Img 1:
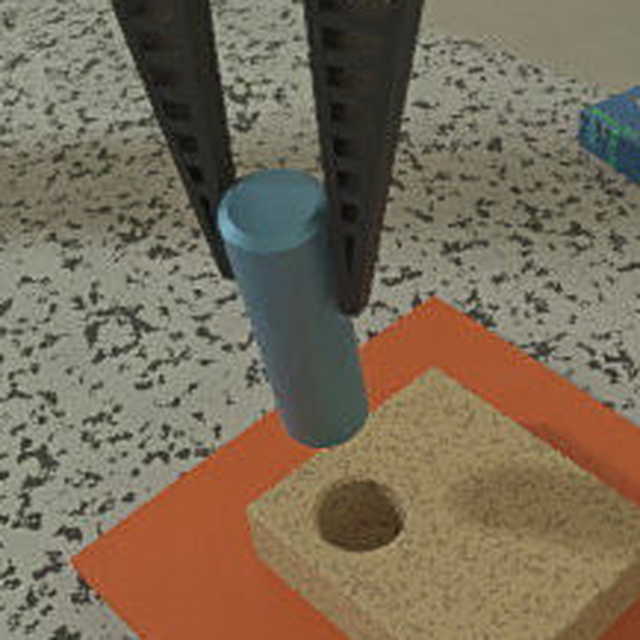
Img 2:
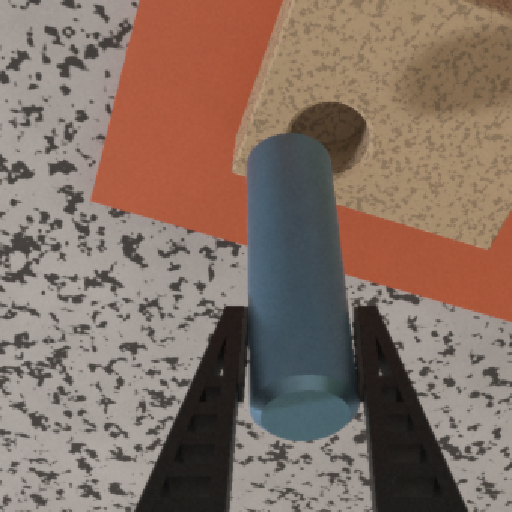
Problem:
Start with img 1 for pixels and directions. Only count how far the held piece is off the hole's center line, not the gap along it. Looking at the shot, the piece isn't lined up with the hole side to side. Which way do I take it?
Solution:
Right

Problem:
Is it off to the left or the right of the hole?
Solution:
left

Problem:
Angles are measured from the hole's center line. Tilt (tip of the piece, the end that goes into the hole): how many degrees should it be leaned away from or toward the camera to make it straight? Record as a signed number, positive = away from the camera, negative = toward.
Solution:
-10°

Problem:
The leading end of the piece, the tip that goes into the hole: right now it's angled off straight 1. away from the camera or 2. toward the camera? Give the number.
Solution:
1

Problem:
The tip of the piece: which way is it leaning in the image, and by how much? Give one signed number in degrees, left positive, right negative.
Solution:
-3°

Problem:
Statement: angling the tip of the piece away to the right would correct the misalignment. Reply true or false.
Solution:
false

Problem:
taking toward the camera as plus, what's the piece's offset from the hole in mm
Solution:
-12 mm

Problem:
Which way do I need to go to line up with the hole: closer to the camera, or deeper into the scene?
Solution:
Closer to the camera.

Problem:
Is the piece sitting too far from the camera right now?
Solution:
Yes
